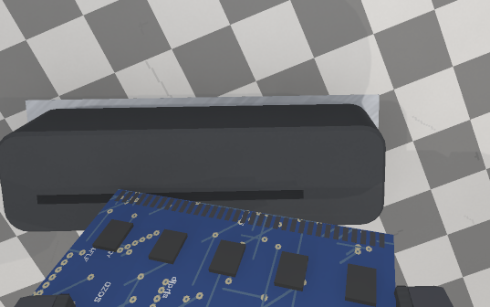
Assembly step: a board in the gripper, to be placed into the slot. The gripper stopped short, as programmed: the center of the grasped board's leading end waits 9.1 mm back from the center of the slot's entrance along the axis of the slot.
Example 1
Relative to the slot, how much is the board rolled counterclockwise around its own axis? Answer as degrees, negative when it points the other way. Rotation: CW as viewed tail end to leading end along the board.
0.0
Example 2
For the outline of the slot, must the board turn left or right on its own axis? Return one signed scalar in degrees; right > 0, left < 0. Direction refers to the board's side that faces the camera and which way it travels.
0.0
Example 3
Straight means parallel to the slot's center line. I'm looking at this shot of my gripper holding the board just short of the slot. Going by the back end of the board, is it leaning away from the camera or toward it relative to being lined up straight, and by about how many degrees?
Away from the camera, 18.2°
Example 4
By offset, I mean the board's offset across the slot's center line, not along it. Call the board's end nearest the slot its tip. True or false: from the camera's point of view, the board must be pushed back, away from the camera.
True
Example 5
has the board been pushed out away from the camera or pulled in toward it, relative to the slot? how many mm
pulled in toward the camera, 7.3 mm
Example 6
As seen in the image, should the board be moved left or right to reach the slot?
Left
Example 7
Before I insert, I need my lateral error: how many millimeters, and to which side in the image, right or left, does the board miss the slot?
19.3 mm, right
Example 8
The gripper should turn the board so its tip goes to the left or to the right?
So the tip goes to the left.
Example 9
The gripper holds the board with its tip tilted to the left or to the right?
The tip is tilted to the right.
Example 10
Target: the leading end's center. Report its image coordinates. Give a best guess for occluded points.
(244, 211)
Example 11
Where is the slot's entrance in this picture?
(171, 197)
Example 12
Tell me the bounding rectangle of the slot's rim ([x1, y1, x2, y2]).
[38, 189, 302, 204]
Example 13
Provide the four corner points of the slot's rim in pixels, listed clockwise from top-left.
(38, 195), (301, 189), (302, 198), (39, 204)
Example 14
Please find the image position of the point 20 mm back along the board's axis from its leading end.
(213, 290)
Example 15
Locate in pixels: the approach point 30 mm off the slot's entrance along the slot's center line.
(130, 284)
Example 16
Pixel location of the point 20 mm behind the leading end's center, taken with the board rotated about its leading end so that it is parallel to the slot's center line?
(237, 272)
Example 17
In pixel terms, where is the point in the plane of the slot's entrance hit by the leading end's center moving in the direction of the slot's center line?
(247, 191)
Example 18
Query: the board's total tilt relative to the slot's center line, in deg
20.5 degrees
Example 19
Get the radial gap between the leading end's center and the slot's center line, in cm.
2.06 cm
